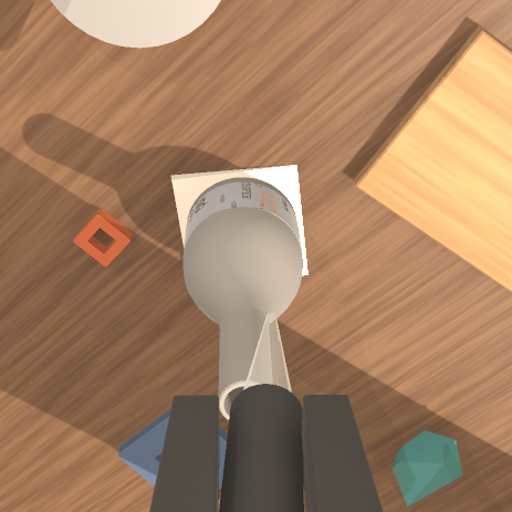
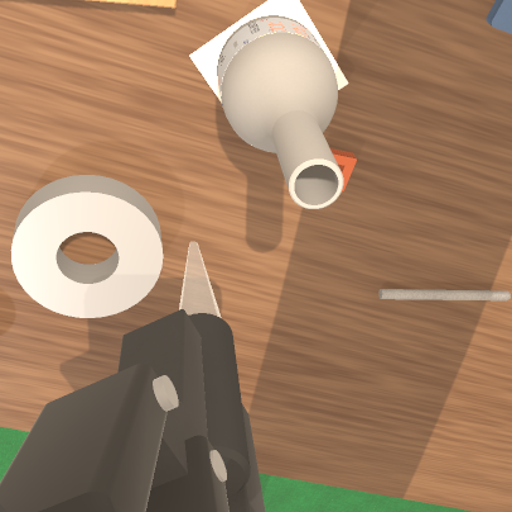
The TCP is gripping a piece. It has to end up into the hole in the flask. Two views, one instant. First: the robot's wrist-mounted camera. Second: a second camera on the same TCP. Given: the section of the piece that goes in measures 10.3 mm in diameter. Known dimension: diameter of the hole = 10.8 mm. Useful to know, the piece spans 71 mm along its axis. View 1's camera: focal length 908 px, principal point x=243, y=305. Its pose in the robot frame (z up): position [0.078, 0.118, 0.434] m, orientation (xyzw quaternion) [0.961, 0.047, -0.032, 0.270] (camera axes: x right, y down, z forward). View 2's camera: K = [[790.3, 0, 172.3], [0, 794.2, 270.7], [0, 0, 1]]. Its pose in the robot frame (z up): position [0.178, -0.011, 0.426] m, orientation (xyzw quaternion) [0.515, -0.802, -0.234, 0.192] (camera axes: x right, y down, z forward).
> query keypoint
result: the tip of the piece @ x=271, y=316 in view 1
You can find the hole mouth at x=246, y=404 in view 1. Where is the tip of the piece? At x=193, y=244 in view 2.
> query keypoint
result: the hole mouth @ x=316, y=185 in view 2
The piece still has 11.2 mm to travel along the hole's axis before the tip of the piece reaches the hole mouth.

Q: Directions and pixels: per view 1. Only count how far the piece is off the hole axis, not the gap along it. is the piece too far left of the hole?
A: no
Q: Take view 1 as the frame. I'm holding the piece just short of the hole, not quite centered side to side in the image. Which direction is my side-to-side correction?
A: Leftward.
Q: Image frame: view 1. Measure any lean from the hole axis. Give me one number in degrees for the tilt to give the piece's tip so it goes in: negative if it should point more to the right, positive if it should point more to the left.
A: +4°
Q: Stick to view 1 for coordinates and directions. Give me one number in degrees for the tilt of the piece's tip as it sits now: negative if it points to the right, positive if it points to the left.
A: -4°
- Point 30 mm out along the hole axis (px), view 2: x=340, y=244
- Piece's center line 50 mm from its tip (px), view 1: x=263, y=467
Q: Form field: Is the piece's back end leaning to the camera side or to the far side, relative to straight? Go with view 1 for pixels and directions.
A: The back end leans 2° to the camera side.
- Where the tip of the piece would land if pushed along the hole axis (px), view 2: x=192, y=223
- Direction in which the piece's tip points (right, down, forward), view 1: [0.05, -0.49, 0.87]
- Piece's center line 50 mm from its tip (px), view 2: x=204, y=390
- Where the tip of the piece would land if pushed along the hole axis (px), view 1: x=269, y=290
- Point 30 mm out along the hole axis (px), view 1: x=248, y=489
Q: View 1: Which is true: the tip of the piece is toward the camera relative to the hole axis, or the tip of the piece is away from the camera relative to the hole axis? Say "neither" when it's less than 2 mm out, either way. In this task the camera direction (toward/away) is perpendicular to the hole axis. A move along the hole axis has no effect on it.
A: Toward
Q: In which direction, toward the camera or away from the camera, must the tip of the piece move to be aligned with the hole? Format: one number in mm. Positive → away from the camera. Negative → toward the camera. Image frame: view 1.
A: +31.1
